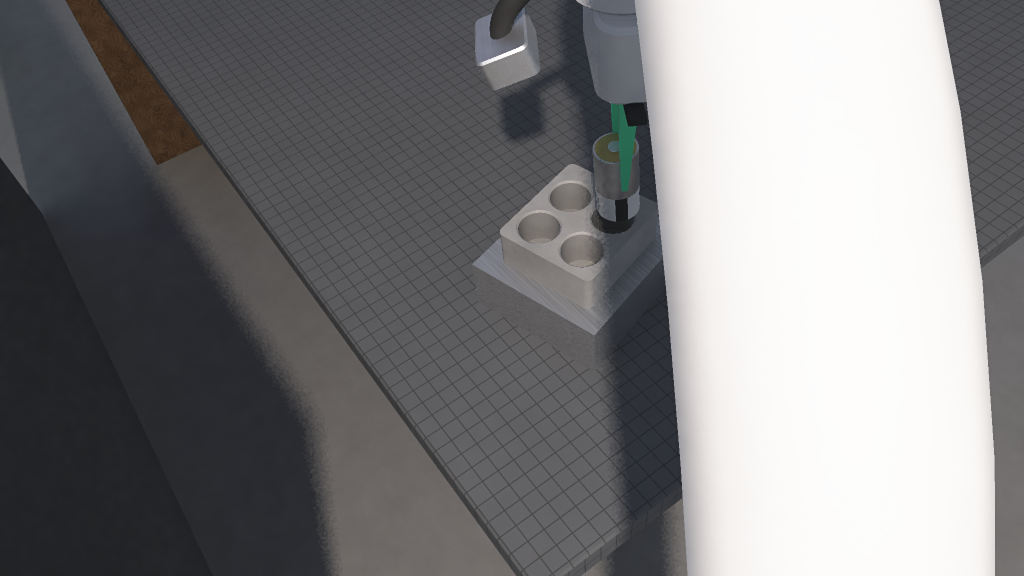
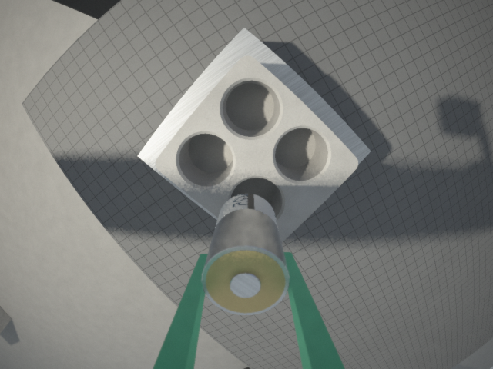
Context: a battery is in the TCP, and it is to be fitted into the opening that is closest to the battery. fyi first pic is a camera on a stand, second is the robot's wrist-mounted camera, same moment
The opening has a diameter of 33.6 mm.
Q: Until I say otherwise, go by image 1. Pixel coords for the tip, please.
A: (618,205)

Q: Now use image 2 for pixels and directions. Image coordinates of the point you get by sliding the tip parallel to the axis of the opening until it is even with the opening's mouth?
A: (246,207)

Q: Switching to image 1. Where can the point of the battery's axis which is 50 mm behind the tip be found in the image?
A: (616,158)

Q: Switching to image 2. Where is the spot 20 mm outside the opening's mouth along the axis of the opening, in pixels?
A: (258,217)

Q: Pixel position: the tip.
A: (247,220)

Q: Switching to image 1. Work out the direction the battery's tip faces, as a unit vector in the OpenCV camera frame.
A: [0.13, 0.60, 0.79]

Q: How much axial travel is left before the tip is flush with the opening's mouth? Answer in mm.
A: 18.4 mm

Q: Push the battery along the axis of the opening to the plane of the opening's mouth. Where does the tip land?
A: (617,222)

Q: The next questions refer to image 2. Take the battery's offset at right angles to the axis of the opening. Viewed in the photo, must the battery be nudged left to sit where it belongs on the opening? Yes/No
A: No

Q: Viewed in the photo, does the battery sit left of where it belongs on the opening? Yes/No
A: Yes

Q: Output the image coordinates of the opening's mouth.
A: (256,203)

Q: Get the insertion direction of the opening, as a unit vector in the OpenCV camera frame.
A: [-0.01, -0.33, 0.95]

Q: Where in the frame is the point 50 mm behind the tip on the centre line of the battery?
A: (245,268)

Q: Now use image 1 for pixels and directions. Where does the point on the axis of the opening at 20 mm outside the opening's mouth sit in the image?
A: (613,199)

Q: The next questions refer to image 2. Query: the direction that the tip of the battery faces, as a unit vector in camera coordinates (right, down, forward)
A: [0.01, -0.27, 0.96]

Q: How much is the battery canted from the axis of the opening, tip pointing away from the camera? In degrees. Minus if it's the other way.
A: 3.6

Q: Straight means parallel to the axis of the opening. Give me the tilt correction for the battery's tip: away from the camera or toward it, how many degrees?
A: Toward the camera, 3.6°

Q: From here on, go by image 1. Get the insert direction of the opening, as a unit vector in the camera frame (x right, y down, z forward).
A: [0.07, 0.63, 0.77]

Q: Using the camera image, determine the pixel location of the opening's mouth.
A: (612,216)

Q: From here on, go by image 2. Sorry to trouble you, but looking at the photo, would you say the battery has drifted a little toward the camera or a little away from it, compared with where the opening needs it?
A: away

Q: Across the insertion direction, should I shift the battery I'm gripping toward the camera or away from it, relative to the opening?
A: I should shift it toward the camera.
